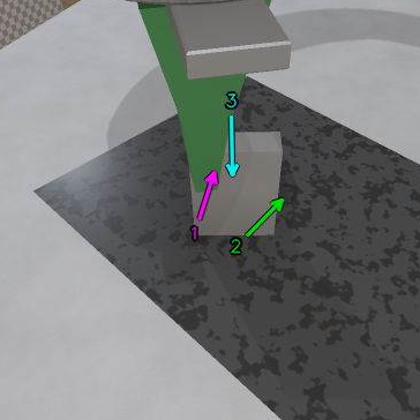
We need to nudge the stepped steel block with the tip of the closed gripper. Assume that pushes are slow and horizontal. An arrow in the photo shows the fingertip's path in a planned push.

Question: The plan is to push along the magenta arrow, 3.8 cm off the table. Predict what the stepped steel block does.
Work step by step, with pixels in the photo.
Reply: The push goes from [199, 218] to [214, 172].
In the photo, it goes mostly up.
The center of mass is at [234, 182]. Projected to the push's height, it's at [234, 161].
The push's line passes left of the center of mass.
Pushing up, left of the center of mass, turns it clockwise.
Answer: It slides, and turns clockwise by about 20° (seen from above).
